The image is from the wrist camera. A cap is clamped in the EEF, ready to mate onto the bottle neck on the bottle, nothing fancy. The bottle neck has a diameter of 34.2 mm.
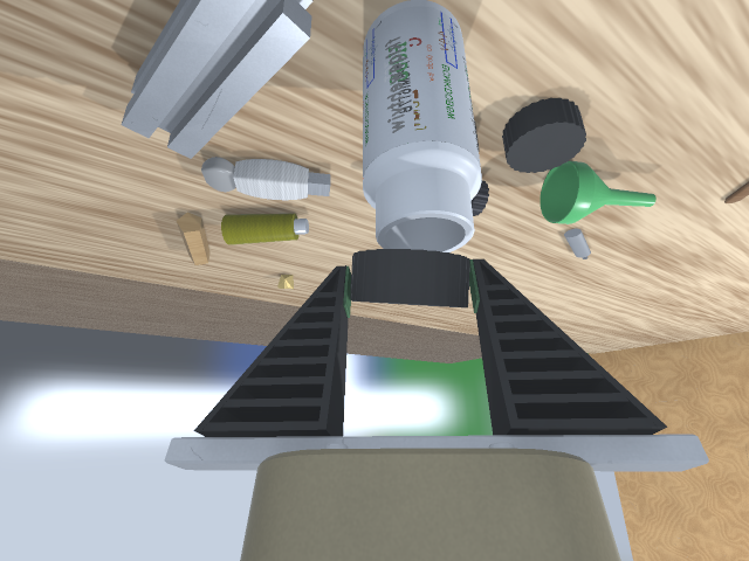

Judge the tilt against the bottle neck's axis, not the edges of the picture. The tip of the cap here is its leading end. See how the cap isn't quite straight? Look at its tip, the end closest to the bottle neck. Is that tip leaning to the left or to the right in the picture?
Right
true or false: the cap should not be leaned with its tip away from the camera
false
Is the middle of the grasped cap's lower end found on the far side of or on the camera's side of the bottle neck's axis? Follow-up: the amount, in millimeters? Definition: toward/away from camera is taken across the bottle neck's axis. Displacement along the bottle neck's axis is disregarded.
1 mm to the camera's side
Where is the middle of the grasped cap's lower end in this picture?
(410, 258)
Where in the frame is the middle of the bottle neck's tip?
(424, 238)
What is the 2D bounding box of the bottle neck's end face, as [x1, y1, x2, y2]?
[378, 213, 472, 257]
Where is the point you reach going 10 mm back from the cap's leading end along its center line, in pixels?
(409, 287)
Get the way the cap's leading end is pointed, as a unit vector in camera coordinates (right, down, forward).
[0.06, -1.00, 0.07]
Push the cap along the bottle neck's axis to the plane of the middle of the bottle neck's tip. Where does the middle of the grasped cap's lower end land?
(409, 238)
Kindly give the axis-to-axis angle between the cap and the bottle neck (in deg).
17
